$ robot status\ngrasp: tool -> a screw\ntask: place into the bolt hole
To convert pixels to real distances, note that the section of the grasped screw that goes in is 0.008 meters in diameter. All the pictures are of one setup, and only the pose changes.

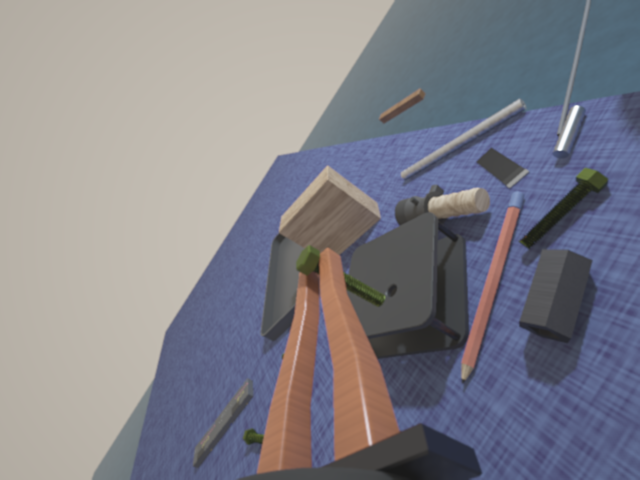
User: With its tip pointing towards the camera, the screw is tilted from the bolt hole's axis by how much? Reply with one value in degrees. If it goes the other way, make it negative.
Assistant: 6
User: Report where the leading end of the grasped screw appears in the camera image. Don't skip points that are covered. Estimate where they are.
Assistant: (380, 300)
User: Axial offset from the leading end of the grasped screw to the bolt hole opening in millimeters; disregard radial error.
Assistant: 27.3 mm

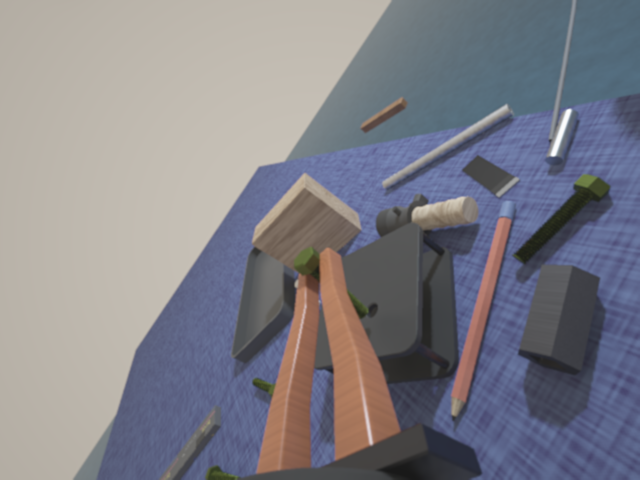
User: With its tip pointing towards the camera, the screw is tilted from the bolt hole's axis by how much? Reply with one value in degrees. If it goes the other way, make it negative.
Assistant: -2
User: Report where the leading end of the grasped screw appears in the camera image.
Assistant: (362, 313)
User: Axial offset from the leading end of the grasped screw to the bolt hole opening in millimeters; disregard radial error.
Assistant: 8.5 mm
